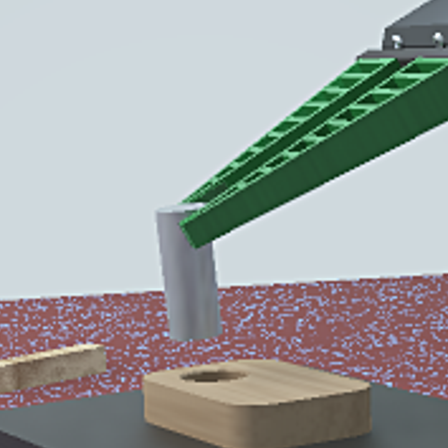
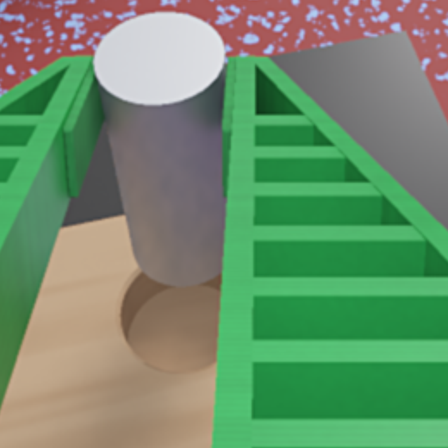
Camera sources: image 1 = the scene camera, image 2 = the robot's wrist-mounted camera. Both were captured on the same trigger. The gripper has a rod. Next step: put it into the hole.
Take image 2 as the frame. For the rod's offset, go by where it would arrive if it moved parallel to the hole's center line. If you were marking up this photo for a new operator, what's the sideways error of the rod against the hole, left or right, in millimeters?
Right, 1.6 mm
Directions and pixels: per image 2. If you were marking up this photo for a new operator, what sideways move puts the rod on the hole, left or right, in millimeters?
Left, 1.6 mm
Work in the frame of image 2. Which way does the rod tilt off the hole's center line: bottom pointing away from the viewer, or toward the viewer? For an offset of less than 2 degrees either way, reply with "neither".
Toward
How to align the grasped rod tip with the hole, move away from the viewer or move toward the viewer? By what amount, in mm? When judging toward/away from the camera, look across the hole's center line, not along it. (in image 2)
Toward, 4.6 mm
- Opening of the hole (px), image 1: (214, 375)
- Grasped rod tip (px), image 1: (196, 335)
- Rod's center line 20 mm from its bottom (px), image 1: (188, 270)
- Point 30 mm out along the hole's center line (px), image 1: (209, 277)
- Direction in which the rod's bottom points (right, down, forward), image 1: [0.11, 0.97, 0.20]
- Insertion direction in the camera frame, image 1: [0.05, 0.98, 0.17]
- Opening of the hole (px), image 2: (183, 308)
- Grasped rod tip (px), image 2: (185, 240)
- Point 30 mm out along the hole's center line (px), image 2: (168, 204)
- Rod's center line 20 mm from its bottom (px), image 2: (173, 155)
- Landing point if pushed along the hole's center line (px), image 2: (190, 281)
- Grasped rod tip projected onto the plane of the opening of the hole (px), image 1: (198, 376)
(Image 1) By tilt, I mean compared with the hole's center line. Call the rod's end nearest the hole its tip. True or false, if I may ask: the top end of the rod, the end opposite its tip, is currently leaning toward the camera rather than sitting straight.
True
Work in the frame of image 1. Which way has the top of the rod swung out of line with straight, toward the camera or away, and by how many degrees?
Toward the camera, 2°
